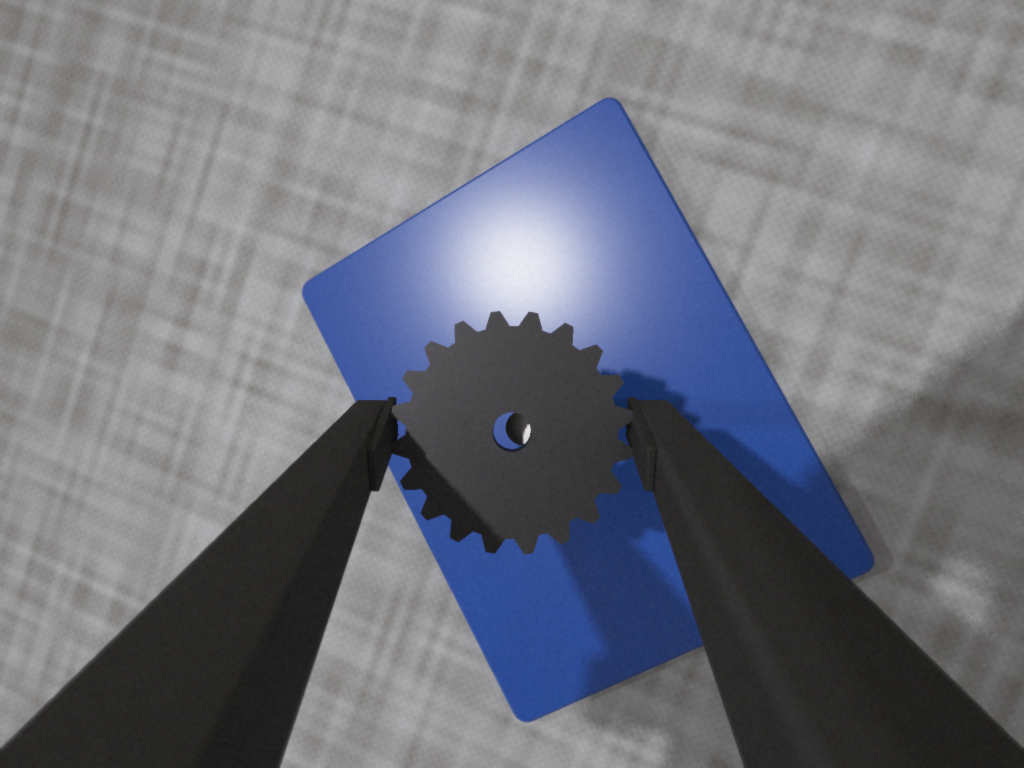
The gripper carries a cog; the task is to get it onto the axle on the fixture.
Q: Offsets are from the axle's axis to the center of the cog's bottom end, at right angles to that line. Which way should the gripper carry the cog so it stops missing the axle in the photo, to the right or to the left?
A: It should carry it to the right.

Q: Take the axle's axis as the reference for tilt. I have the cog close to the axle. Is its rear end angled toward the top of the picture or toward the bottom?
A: Top

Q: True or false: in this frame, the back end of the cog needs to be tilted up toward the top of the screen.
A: False

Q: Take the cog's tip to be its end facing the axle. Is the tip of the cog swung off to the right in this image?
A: No.

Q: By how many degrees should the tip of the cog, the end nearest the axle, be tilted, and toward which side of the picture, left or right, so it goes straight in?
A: 12° to the right

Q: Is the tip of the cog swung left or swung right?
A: It's swung left.
